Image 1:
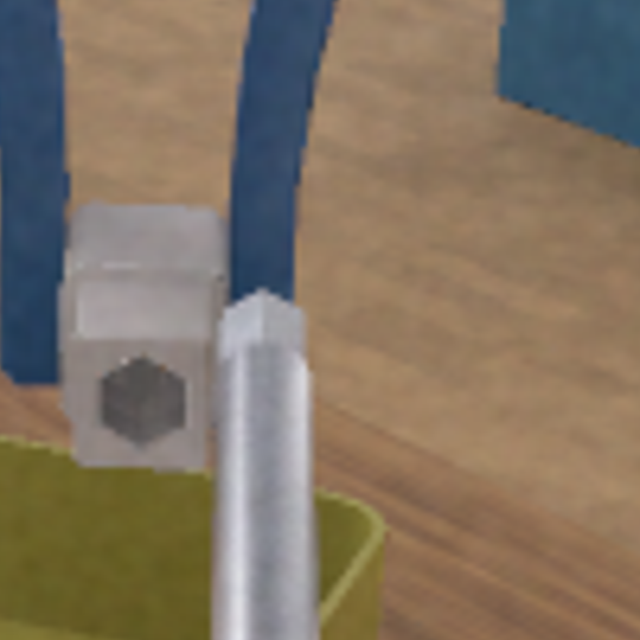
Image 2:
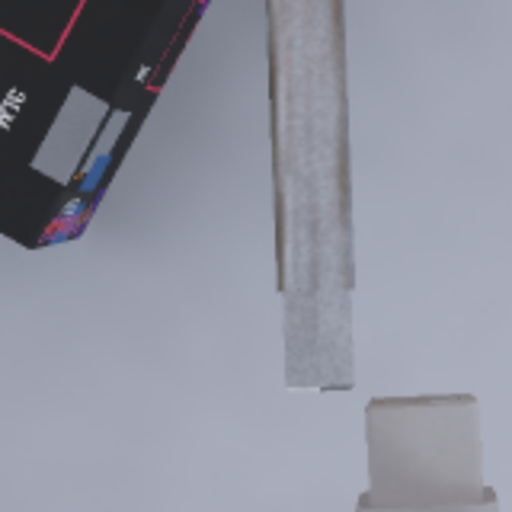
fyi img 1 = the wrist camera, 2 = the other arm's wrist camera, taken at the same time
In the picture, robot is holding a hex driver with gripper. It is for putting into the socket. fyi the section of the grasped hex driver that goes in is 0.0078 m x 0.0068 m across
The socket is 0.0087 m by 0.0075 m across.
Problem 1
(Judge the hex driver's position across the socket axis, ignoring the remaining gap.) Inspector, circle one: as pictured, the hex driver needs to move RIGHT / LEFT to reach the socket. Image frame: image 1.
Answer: Left
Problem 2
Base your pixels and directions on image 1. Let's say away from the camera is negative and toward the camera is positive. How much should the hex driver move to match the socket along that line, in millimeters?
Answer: -8.2 mm
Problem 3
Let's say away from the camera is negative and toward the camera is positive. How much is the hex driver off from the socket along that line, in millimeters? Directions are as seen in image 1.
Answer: +8.2 mm
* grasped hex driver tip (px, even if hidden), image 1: (263, 328)
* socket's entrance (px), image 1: (141, 404)
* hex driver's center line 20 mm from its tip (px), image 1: (263, 443)
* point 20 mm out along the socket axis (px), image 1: (136, 518)
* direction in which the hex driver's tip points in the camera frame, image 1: [-0.02, -0.59, 0.81]
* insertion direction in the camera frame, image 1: [-0.03, -0.58, 0.82]
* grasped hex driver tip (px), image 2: (320, 390)
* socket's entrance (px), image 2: (421, 398)
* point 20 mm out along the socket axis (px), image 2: (412, 210)
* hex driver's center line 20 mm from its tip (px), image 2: (312, 191)
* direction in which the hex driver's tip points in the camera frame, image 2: [0.04, 1.00, 0.01]
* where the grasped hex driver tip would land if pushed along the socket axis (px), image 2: (321, 408)
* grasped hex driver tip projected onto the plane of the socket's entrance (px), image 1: (263, 319)
